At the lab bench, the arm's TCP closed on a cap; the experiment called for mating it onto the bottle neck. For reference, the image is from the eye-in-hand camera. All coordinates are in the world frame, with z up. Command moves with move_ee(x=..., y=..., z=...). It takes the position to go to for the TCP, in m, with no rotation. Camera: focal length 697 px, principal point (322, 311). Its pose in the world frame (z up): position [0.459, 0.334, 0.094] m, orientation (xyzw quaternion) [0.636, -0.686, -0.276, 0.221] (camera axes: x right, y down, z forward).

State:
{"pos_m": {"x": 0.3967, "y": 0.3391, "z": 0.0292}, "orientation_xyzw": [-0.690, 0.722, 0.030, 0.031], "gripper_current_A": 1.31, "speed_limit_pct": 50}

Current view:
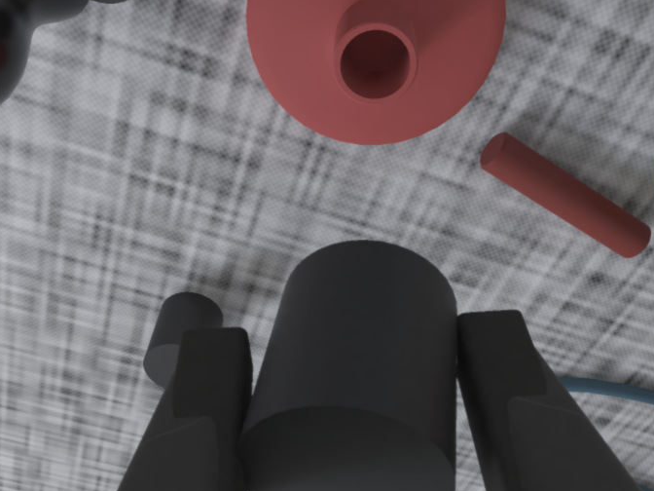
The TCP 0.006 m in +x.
move_ee(x=0.4027, y=0.3391, z=0.0292)
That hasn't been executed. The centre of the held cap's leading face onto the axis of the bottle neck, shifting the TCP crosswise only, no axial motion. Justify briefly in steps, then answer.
Now at {"x": 0.3967, "y": 0.3391, "z": 0.0292}
Move by {"x": 0.0005, "y": -0.0015, "z": 0.0000}
x: 0.3967 + 0.0005 = 0.3972
y: 0.3391 - 0.0015 = 0.3376
z: 0.0292 + 0.0000 = 0.0292
So: move_ee(x=0.3972, y=0.3376, z=0.0292)
